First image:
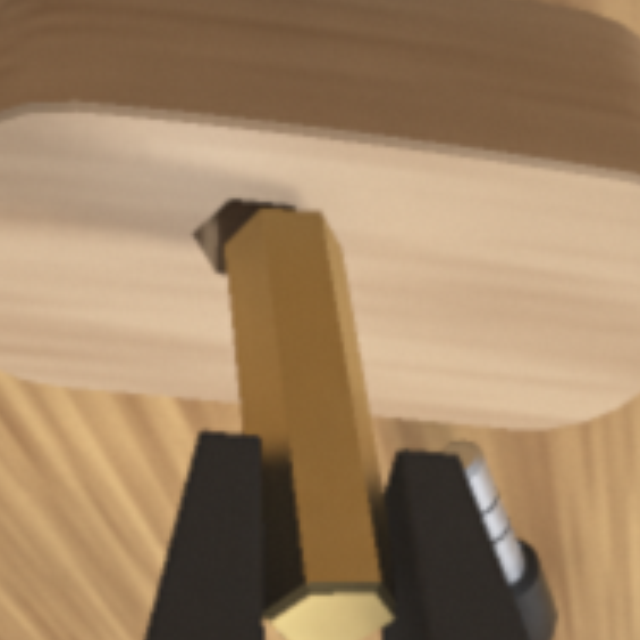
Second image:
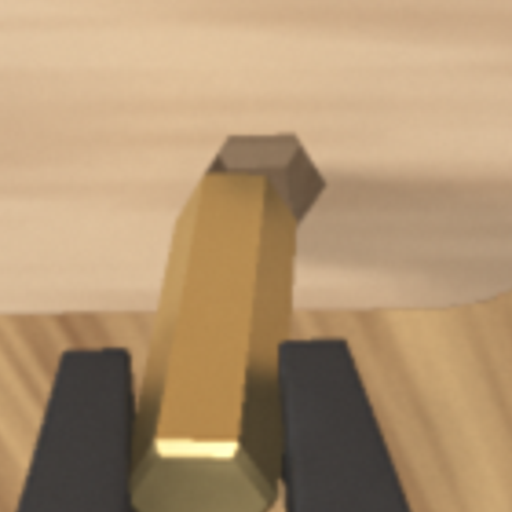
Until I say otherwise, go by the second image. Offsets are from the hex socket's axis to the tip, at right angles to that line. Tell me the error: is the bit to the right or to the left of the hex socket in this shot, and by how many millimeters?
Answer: To the left, 2 millimeters

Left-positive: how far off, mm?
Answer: 2 mm

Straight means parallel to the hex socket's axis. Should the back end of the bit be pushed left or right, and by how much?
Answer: Right, 5°

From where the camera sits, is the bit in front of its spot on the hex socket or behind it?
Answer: behind
